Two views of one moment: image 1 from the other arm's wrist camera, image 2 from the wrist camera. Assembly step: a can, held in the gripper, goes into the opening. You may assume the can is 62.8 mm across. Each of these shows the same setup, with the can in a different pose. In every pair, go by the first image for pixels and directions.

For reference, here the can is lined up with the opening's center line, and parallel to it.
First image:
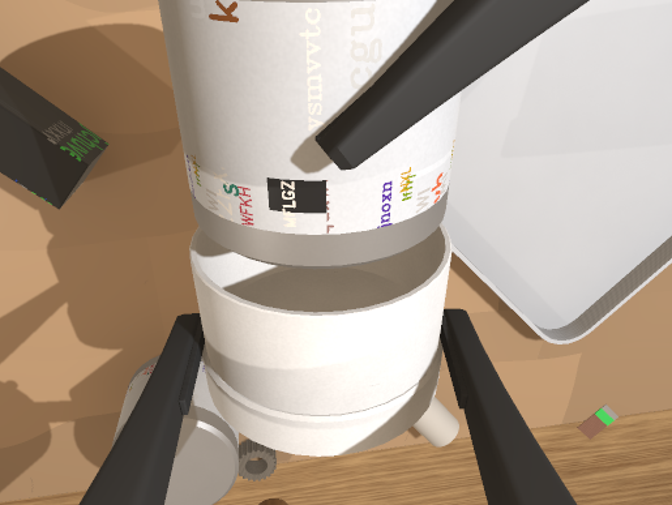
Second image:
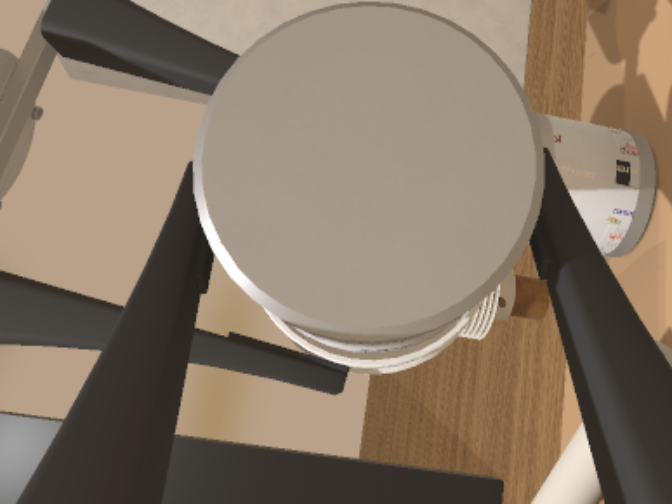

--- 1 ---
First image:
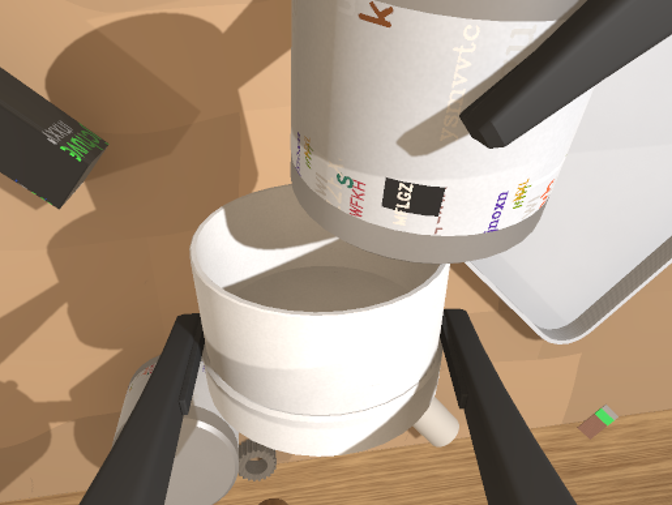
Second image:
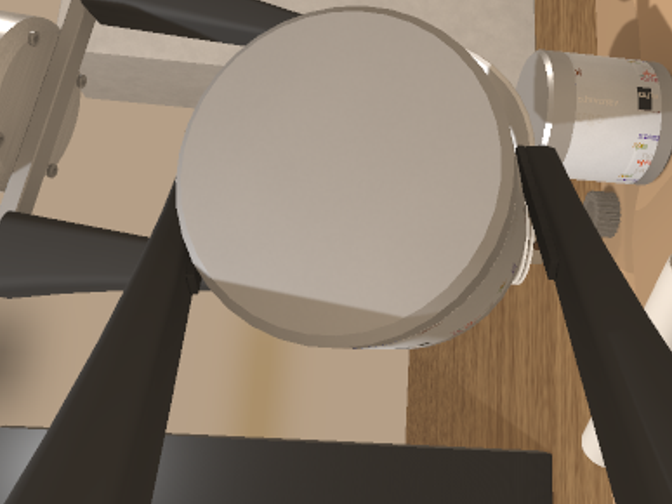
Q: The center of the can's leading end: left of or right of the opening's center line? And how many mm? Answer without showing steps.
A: right, 23.8 mm
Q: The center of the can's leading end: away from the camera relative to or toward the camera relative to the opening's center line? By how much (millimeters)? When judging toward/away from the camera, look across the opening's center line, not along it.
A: away, 3.8 mm
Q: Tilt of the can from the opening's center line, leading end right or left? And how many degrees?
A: left, 4 degrees
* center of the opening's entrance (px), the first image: (320,236)
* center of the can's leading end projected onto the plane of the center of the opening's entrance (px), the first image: (410,232)
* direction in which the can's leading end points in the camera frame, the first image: [-0.06, 0.68, 0.73]

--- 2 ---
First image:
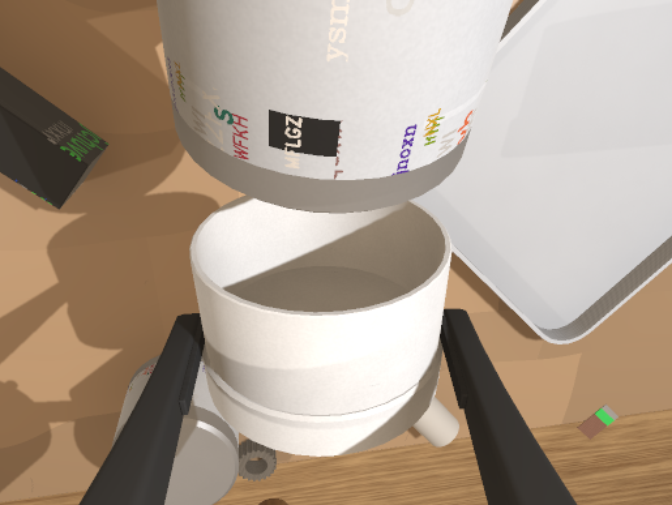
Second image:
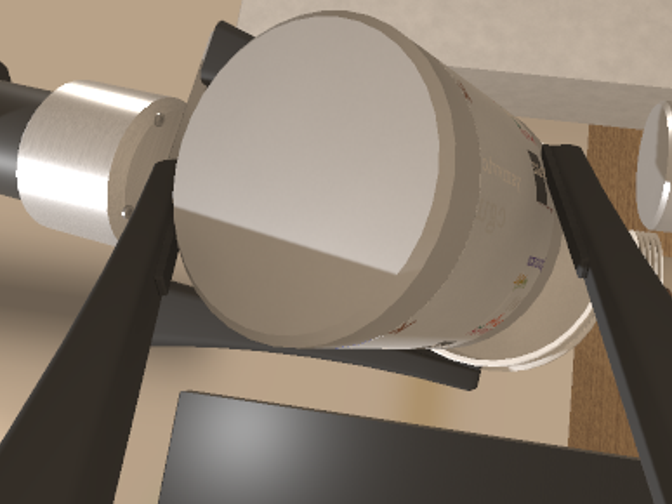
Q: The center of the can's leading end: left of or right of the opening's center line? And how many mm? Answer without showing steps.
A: right, 0.7 mm
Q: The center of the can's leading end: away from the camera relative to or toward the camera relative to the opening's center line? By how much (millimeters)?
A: toward, 7.0 mm
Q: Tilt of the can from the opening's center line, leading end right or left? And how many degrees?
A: left, 5 degrees
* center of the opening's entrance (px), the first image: (320,236)
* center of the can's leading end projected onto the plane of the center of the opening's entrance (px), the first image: (323,250)
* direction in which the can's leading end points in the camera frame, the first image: [-0.09, 0.61, 0.79]

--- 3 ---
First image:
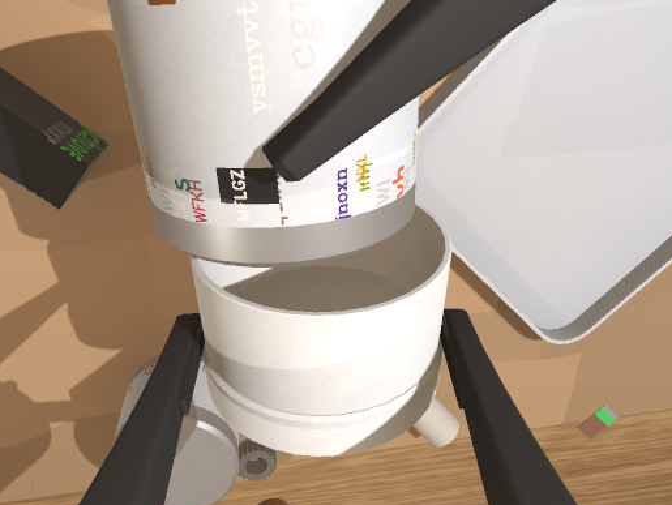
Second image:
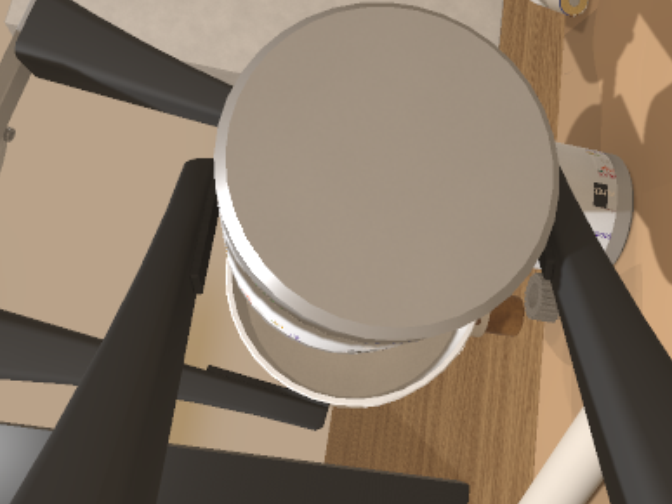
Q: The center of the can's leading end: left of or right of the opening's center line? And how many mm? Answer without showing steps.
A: left, 8.5 mm
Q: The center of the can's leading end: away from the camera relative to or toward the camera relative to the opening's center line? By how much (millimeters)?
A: toward, 4.1 mm
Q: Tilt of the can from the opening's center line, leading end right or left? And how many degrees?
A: right, 2 degrees
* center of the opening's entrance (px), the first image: (320,236)
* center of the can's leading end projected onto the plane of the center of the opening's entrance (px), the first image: (288,246)
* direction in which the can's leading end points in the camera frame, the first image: [0.04, 0.85, 0.52]
